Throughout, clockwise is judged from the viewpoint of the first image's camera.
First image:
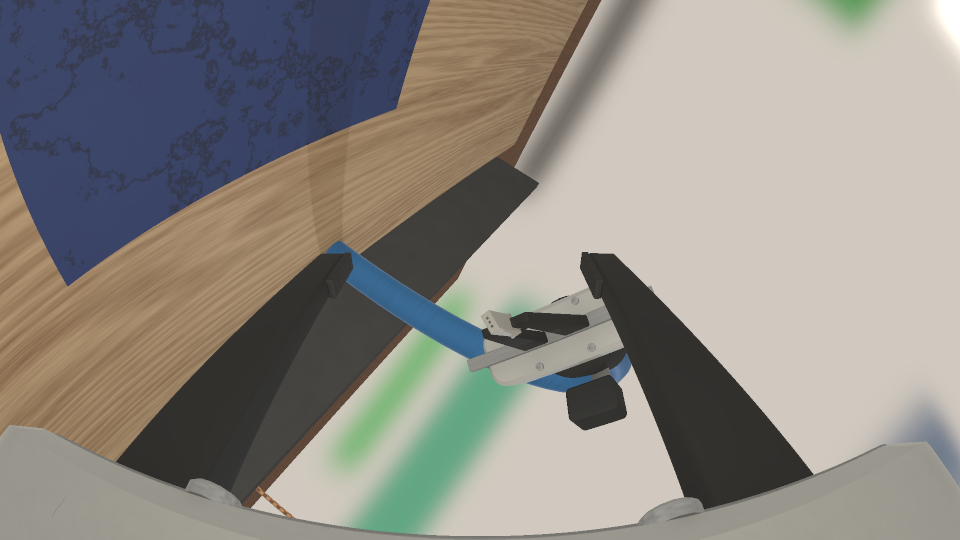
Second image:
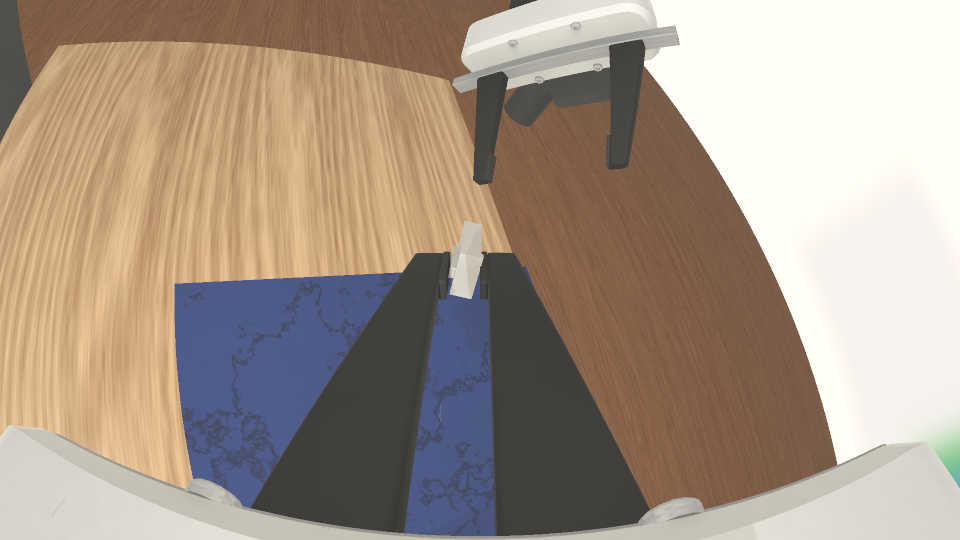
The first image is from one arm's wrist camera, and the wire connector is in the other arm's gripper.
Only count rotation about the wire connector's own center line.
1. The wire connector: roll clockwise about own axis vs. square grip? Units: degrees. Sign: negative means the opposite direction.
-15

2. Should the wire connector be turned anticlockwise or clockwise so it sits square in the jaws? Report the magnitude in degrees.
clockwise, 15°
